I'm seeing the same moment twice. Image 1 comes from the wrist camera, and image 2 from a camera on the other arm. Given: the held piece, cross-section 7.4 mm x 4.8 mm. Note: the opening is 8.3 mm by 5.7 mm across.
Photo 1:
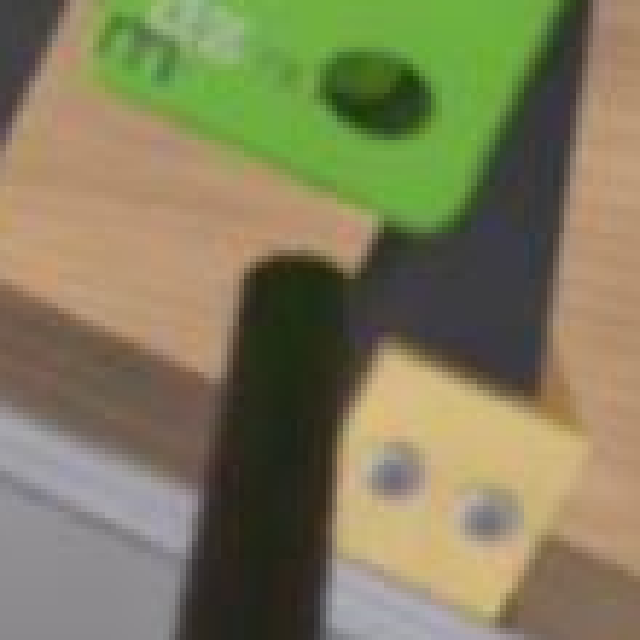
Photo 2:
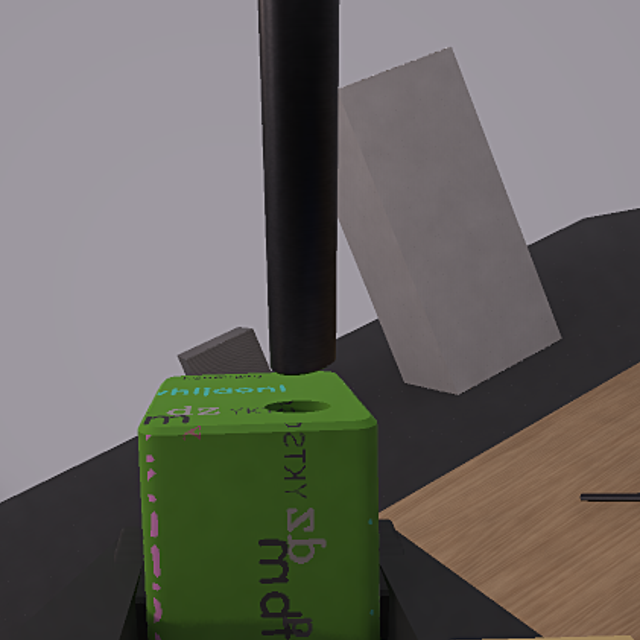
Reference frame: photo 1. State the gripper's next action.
Tilt the held piece's rear end 7° right and 13° toward the top of the picture, pivoting on its leading end. Roll it 25° clockwise, as seen from its rear end. Move the held piece 5.8 mm right and 11.2 mm toward the top of the picture. Then push it straight in.
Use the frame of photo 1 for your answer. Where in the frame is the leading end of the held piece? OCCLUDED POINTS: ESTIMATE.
[298, 283]
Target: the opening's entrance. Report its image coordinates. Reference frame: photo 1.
[377, 94]
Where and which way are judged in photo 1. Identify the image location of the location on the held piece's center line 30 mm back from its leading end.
[262, 537]
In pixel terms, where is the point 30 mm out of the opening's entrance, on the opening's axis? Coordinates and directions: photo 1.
[435, 171]
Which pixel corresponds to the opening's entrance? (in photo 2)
[297, 406]
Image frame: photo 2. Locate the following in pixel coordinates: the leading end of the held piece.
[303, 364]
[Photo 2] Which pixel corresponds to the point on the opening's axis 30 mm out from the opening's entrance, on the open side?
[291, 163]
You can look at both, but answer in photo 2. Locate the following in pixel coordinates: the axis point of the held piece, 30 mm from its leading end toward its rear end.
[299, 50]
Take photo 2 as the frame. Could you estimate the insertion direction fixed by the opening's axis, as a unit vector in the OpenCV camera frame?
[0.03, 1.00, 0.08]
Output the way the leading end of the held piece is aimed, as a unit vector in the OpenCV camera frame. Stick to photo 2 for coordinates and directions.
[0.05, 0.94, 0.34]
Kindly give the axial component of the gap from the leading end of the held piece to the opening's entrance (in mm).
7.8 mm
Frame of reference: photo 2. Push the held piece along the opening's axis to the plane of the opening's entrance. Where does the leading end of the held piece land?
[305, 438]
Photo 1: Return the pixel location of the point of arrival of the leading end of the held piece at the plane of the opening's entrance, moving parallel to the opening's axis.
[290, 257]
